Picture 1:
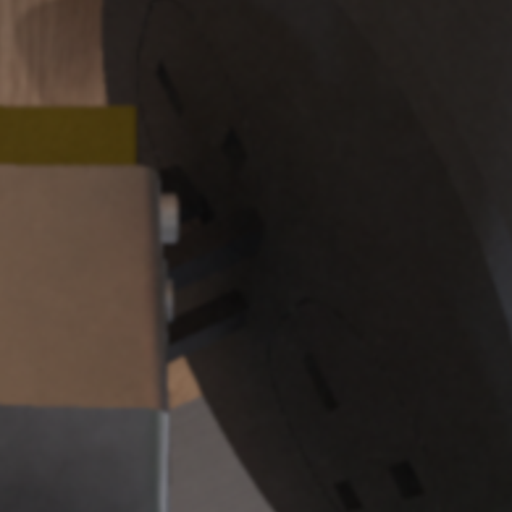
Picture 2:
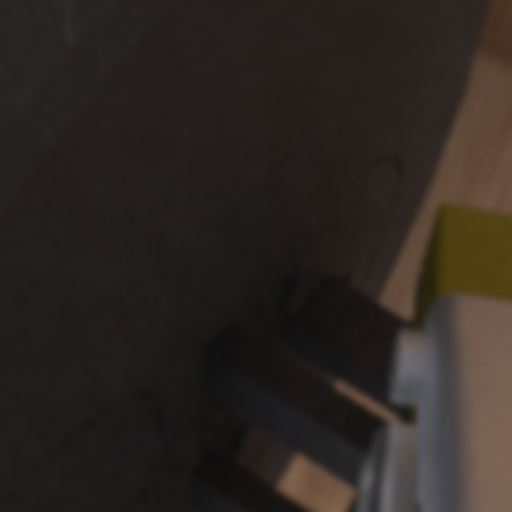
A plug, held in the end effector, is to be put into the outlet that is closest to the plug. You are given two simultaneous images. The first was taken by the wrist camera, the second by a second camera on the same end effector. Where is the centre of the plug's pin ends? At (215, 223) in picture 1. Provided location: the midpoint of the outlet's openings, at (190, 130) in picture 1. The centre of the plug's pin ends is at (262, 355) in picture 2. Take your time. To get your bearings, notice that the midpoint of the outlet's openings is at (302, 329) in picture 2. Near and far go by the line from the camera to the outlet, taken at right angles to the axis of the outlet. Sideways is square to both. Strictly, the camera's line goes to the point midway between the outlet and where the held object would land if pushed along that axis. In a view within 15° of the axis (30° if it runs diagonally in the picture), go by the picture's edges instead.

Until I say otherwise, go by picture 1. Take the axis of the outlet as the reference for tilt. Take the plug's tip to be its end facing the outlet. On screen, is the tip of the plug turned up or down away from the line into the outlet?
up

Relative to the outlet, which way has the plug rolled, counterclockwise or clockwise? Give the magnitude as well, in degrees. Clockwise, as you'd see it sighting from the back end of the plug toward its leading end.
counterclockwise, 15 deg

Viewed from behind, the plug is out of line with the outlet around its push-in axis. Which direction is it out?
Counterclockwise
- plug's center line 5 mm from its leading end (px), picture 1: (186, 236)
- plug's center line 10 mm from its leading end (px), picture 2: (347, 409)
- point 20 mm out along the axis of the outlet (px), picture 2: (463, 421)
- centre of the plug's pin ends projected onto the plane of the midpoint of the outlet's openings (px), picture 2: (255, 350)
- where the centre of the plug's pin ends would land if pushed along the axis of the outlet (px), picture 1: (221, 221)

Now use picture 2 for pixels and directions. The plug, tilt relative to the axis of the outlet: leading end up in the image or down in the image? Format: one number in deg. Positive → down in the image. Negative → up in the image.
-2

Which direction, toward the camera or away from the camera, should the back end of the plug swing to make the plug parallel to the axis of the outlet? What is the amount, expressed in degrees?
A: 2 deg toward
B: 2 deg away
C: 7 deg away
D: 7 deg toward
B

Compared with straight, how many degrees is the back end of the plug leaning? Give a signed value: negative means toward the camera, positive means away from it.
-2°
